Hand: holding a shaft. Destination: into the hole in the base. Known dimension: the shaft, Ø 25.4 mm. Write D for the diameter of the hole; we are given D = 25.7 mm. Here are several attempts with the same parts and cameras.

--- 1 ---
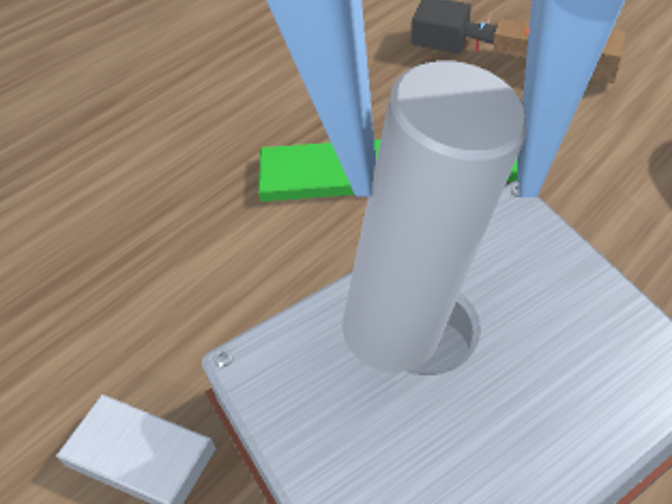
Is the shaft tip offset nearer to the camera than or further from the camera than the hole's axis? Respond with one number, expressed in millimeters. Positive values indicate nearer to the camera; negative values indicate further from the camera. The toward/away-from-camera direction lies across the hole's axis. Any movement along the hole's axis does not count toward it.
8
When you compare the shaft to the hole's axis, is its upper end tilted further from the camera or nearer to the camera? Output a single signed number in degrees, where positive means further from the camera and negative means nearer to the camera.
0
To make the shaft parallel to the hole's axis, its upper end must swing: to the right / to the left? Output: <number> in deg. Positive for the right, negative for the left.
-10
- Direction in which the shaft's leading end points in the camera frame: [-0.21, 0.64, 0.74]

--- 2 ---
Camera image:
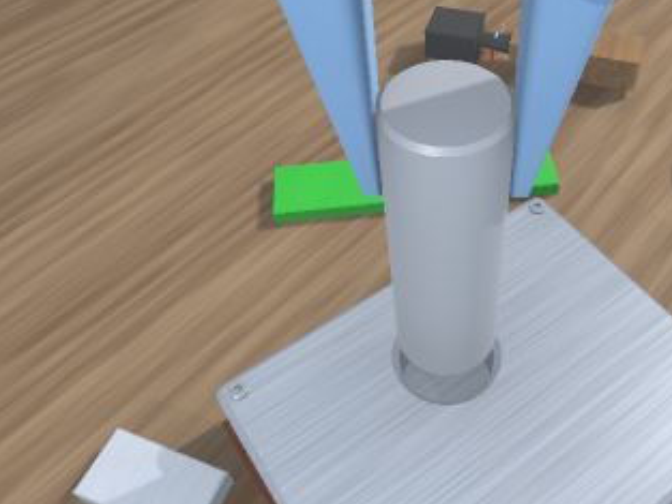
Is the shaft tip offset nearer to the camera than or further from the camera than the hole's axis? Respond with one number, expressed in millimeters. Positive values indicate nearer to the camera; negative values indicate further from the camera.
0
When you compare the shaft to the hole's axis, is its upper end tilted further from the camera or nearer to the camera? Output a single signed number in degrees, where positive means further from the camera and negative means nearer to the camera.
0
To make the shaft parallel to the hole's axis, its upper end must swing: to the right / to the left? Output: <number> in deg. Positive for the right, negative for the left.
0
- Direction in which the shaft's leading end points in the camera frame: [0.01, 0.66, 0.75]

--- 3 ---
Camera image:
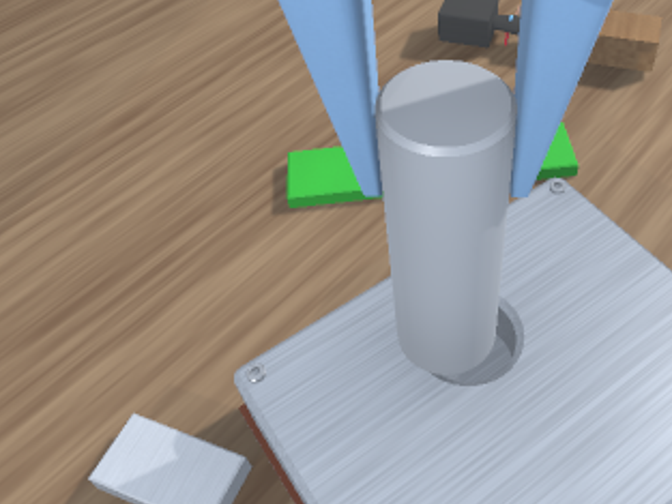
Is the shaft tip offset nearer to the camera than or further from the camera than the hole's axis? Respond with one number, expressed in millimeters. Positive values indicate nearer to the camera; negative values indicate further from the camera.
1
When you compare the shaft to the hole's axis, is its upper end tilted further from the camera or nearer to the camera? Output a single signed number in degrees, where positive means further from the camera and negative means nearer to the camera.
0
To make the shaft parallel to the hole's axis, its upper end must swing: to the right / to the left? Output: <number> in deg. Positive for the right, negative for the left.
-1
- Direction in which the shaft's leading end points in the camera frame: [0.01, 0.66, 0.75]
